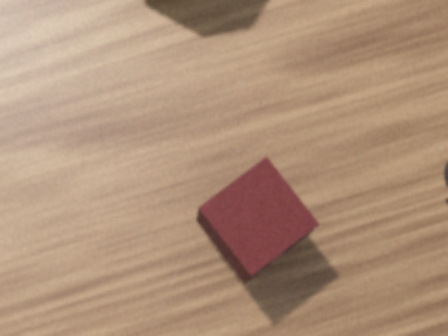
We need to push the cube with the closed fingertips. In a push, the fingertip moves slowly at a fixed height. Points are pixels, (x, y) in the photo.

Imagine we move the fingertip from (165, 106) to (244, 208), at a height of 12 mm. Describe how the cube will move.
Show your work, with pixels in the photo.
In the photo, it goes mostly down.
The center of mass is at (255, 222).
The push's line passes through the center of mass.
Pushing down, through the center of mass, slides it with almost no turn.
Answer: It slides along with almost no turn.
